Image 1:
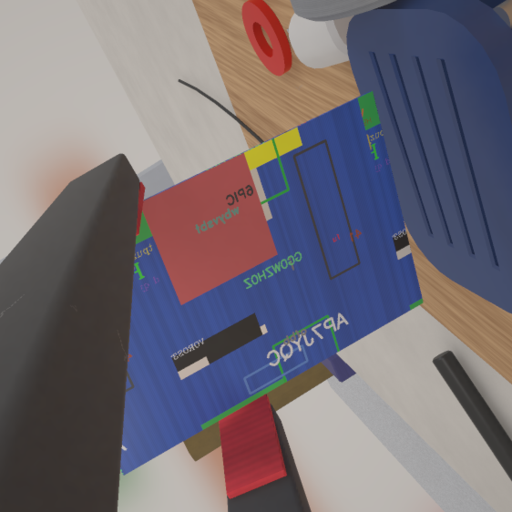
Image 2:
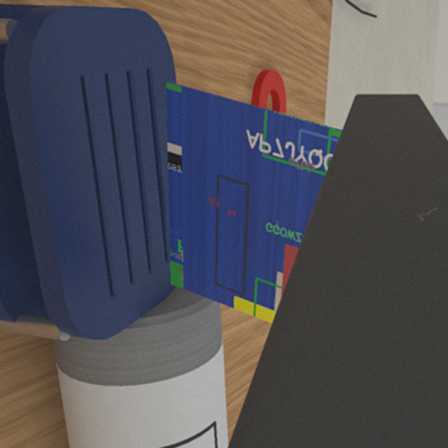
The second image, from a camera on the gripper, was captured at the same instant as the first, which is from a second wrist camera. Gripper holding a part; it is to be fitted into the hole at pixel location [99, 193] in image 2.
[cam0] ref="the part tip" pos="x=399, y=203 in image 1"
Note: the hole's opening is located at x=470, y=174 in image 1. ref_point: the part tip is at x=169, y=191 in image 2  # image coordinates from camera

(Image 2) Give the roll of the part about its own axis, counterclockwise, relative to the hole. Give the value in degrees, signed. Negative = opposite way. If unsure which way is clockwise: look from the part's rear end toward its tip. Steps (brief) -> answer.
Across its tip, its midline runs from x=166, y=87 to x=171, y=278
Matched to the hole, that would run from x=174, y=86 to x=164, y=282
So it's rolled about 6° counterclockwise
So: 6
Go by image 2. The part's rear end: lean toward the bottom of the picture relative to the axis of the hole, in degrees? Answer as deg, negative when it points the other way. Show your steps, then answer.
Tip at x=169, y=191
30 mm back along its center line: x=273, y=226
If it were straight, that would be at x=282, y=202
The difference has a component of 25.0 px toward the bottom of the picture
At about 4.25 px/mm, that's 25.0 / 4.25 = 5.9 mm
Its rear end leans asin(5.9 / 30) = 11° that way, so its tip points toward the top of the picture
So: 11
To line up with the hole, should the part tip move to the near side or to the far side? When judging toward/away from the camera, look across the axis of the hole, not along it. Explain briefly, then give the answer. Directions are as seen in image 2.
Image 2: tip at x=169, y=191, hole at x=99, y=193
Image 1: tip at x=399, y=203, hole at x=470, y=174
Let g be the gap along the axis, d the offset away from image 2's camera, and s the offset downward in image 2
s ≈ -2.2 mm
In image 2 it looks 15.7 mm out along the axis: 0.8 g + 0.59 d = 15.7
In image 1 it looks -3.0 mm across the axis (down is positive): -0.77 d - 0.64 s = -3.0
Solving: g = 15.4 mm, d = 5.7 mm
So: near side
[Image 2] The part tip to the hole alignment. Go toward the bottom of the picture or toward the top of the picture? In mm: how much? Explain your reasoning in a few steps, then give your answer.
Tip at x=169, y=191, hole at x=99, y=193
Gap along the axis ≈ 15.1 mm
Pushed straight in, it lands at x=115, y=185
Its miss has a component of 9.0 px toward the top of the picture
Scale that way ≈ 4.04 px/mm
Offset = 9.0 / 4.04 = 2.2 mm
So: down, 2.2 mm
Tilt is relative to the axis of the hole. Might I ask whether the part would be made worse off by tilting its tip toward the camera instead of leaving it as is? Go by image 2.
No
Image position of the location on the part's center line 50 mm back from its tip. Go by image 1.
x=219, y=299
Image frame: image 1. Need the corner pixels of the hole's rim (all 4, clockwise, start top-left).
x=439, y=64, x=443, y=65, x=497, y=266, x=493, y=264
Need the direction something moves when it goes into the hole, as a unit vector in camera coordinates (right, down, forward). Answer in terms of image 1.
[0.85, -0.53, 0.00]
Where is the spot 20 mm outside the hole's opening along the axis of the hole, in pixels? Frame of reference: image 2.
x=173, y=200
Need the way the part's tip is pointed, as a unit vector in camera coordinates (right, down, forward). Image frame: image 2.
[-0.91, -0.31, 0.28]
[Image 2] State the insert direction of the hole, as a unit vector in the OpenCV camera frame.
[-0.97, -0.11, 0.22]
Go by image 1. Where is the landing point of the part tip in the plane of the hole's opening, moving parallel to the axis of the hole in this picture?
x=453, y=169
